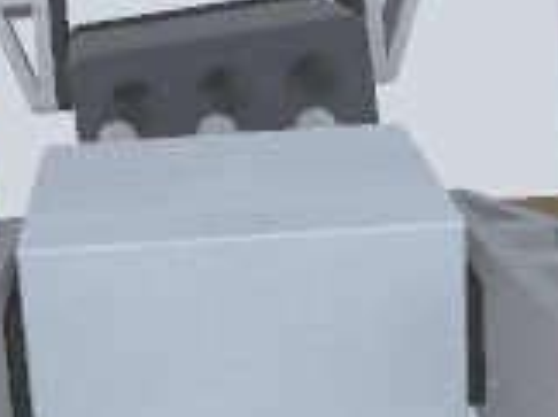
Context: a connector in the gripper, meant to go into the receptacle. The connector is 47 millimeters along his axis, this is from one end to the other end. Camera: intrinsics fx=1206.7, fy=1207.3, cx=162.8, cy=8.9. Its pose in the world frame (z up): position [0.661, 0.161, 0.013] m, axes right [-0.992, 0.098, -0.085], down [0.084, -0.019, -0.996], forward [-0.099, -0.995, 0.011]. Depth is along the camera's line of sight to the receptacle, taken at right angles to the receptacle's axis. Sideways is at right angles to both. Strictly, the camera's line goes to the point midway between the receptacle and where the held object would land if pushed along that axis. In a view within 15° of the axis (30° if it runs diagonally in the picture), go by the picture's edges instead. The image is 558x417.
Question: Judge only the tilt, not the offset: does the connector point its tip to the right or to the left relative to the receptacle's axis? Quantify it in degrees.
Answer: Right, 5 degrees
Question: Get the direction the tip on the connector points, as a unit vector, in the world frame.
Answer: [-0.11, -0.97, 0.22]
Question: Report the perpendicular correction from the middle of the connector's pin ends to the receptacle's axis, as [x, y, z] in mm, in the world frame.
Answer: [-3.1, 0.4, 1.9]
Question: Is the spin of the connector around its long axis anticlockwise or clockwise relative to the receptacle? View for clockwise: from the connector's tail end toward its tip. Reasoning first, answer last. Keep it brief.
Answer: Across its tip, its midline runs from (108, 187) to (331, 172)
Matched to the receptacle, that would run from (109, 195) to (330, 164)
So it's rolled about 4° clockwise
Answer: Clockwise
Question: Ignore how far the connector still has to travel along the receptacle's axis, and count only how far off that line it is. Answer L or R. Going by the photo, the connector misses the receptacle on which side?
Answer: L
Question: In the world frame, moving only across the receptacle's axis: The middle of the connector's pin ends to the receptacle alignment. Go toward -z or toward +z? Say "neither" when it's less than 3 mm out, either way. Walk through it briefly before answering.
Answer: Move to the right ≈ 3.6 mm, along [-0.93, 0.09, 0.36]
Move further from the camera ≈ -0.7 mm, along [-0.37, -0.12, -0.92]
z: 3.6 × 0.36 + -0.7 × -0.92 = 1.9 mm
Answer: neither
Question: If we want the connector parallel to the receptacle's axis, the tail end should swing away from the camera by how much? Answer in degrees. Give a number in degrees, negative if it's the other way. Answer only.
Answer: -3
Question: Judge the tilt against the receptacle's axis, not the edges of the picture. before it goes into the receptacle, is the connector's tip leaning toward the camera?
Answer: yes
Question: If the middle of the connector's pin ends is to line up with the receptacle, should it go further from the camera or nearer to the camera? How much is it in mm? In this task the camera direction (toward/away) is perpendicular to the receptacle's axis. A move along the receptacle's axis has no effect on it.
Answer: Nearer, 0.7 mm
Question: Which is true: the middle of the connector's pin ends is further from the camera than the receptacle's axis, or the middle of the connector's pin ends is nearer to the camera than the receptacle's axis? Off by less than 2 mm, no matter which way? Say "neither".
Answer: neither
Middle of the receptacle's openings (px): (231, 139)
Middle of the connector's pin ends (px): (219, 180)
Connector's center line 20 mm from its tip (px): (229, 246)
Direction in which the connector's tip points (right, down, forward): [-0.01, -0.21, 0.98]
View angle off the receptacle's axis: 15 degrees
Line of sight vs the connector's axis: 21 degrees
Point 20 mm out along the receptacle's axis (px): (253, 180)
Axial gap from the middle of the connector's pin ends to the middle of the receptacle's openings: 12.1 mm
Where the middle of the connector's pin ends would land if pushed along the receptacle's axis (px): (208, 155)
